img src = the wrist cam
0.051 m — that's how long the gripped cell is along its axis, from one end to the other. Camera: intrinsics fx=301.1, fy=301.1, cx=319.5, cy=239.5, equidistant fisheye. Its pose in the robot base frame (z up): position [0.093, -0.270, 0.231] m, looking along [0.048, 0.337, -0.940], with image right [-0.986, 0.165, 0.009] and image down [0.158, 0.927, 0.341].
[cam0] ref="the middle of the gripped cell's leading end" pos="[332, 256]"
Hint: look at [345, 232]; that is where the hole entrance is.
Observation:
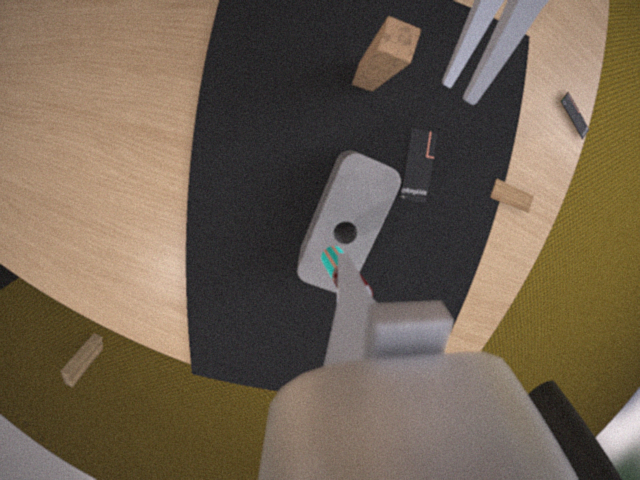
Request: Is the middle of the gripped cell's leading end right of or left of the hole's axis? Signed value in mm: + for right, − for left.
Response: -11.3

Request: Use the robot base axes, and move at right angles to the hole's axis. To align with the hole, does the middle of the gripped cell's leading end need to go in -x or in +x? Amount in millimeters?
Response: -x, 11.1 mm

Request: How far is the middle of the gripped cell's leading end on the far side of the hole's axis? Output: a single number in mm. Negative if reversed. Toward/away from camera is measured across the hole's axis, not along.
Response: 6.1

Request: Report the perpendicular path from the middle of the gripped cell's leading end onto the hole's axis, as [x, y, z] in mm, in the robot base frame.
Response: [-11.1, -6.5, 0.0]

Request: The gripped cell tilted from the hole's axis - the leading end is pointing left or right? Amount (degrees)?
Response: Left, 12°

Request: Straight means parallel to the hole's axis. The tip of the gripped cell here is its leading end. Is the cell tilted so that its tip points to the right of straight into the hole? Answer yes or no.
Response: no

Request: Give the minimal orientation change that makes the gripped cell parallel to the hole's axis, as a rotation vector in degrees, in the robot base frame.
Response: [3, 12, 0]

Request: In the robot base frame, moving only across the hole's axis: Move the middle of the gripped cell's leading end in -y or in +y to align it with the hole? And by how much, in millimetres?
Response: -y, 6.5 mm

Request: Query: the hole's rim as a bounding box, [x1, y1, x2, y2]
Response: [333, 221, 357, 244]

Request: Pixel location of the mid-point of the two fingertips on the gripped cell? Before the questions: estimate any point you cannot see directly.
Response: [342, 272]

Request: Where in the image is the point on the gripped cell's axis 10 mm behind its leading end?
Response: [336, 262]

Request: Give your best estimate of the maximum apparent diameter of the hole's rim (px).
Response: 24 px

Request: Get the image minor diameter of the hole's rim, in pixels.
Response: 23 px

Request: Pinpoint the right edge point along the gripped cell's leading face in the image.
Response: [342, 253]

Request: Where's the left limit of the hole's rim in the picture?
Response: [333, 235]

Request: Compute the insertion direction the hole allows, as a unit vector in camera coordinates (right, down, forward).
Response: [-0.01, -0.34, 0.94]

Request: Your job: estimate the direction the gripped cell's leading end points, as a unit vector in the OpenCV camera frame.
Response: [-0.22, -0.34, 0.91]

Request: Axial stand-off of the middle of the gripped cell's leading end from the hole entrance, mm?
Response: 20.8 mm

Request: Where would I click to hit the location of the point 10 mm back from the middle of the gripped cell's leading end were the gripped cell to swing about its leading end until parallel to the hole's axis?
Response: [332, 262]

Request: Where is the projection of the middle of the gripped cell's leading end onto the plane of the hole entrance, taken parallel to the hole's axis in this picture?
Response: [330, 244]
